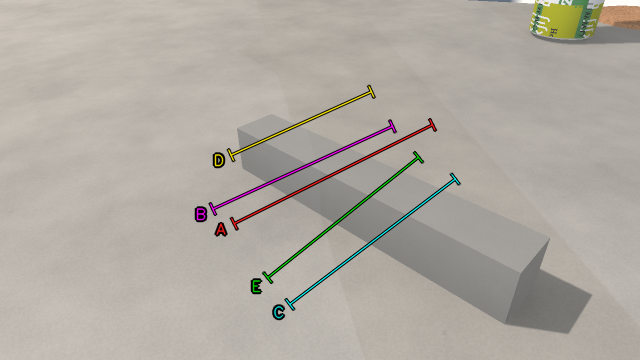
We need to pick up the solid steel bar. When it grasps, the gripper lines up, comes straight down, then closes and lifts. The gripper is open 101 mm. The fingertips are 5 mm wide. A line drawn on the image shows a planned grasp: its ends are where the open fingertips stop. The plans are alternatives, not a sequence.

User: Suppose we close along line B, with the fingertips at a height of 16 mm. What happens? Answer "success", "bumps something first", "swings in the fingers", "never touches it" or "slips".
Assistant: success

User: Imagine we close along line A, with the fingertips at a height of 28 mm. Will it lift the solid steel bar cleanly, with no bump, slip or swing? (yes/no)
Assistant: no

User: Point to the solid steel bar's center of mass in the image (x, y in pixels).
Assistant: [361, 195]

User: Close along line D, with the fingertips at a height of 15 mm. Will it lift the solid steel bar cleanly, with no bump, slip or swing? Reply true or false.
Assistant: false
